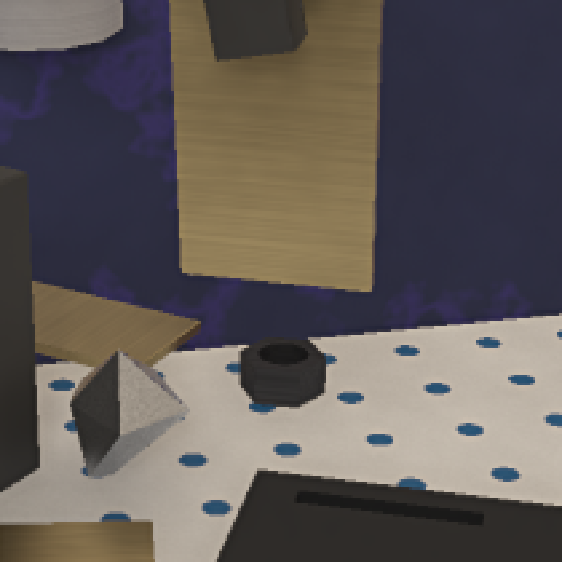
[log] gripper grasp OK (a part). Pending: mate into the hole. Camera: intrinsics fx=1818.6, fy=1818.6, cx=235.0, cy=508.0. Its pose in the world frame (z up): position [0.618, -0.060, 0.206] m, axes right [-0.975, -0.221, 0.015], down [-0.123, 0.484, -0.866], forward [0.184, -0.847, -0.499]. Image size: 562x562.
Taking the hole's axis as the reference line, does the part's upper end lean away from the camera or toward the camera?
toward
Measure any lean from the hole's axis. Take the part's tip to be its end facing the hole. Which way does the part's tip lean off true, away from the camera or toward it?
Away
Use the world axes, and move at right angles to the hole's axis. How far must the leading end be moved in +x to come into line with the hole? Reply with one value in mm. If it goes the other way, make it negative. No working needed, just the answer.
-22
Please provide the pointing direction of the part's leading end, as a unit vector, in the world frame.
[0.01, -0.18, -0.98]
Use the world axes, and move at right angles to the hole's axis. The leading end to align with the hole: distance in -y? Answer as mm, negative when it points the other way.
1
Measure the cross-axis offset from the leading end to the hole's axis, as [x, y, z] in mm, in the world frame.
[-22.2, -0.9, 0.0]
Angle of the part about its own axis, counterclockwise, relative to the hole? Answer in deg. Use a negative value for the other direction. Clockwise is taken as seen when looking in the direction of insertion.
1
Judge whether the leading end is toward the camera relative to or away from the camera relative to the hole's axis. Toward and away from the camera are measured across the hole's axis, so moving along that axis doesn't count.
away
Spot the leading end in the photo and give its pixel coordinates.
(277, 278)
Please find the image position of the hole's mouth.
(389, 507)
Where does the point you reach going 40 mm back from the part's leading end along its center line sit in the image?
(275, 68)
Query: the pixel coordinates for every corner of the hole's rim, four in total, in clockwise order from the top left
(298, 490), (485, 513), (482, 525), (294, 502)
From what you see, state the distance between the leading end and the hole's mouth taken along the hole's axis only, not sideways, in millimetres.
44 mm
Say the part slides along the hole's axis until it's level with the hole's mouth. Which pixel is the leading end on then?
(270, 495)
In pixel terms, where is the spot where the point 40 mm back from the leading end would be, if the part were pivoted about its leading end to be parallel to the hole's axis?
(283, 51)
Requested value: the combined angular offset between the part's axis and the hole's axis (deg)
10°
